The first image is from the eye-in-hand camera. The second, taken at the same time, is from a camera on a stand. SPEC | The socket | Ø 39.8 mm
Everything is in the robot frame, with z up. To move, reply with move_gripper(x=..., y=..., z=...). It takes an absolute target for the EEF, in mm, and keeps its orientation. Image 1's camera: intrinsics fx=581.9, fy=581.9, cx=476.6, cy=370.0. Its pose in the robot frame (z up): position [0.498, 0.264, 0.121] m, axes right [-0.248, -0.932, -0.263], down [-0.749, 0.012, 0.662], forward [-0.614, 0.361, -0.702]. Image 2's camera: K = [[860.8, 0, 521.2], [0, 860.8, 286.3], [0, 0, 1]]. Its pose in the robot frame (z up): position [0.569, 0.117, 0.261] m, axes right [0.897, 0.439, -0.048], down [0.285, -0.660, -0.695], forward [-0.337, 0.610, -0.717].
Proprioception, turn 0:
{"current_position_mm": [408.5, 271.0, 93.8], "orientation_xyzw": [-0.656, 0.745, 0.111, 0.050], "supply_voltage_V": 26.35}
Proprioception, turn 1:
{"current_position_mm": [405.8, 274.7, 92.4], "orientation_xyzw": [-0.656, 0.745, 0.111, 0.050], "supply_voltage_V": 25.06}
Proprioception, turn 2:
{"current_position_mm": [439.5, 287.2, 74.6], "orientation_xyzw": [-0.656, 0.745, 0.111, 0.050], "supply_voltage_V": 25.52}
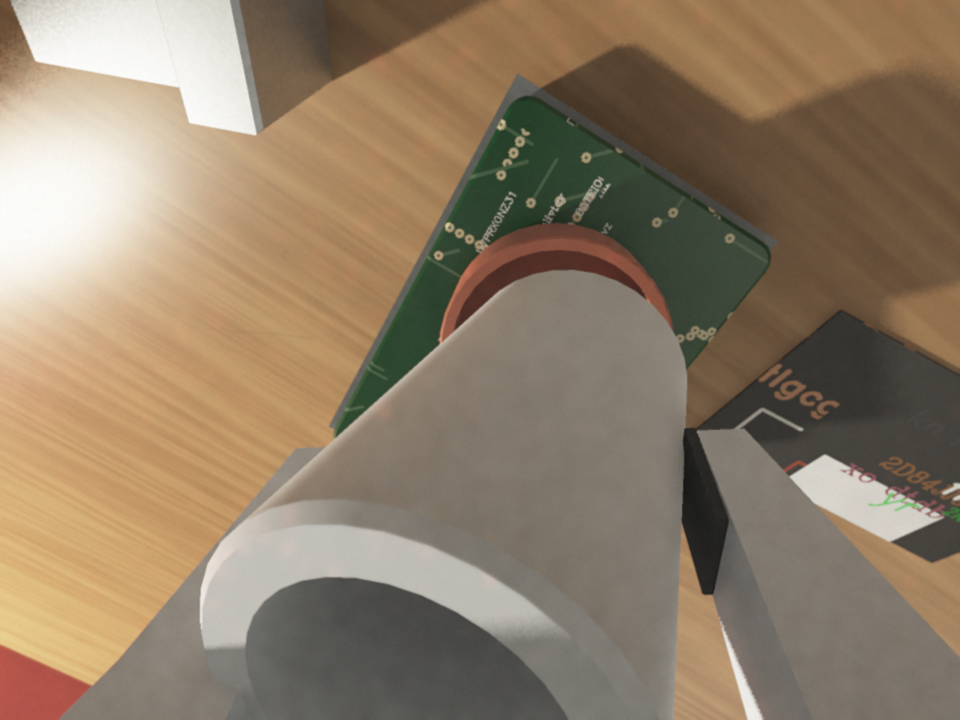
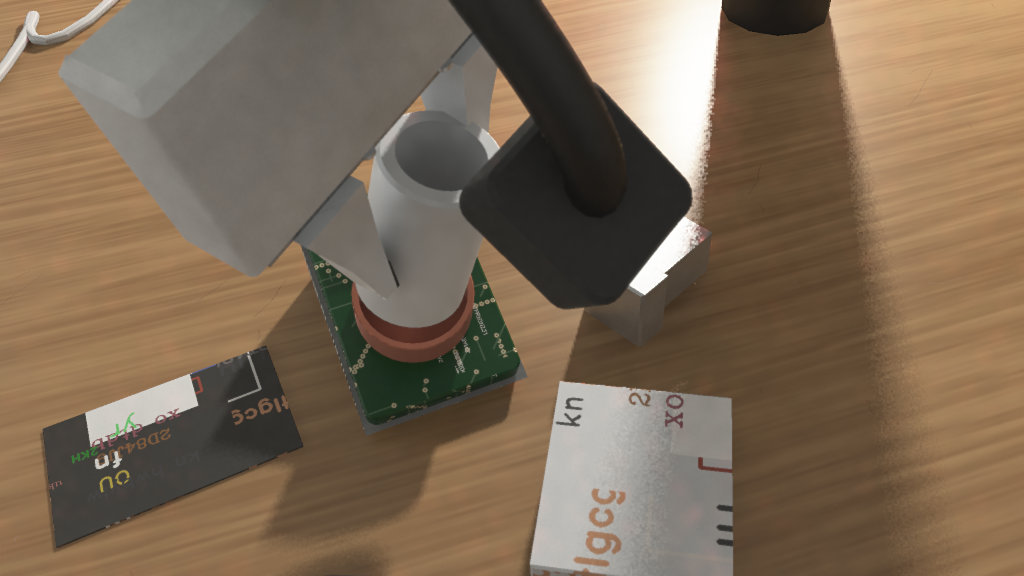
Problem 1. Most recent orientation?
[-0.656, 0.745, 0.111, 0.050]
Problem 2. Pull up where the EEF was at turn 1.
[405.8, 274.7, 92.4]
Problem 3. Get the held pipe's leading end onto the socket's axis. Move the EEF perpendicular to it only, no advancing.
move_gripper(x=439.6, y=288.8, z=75.0)
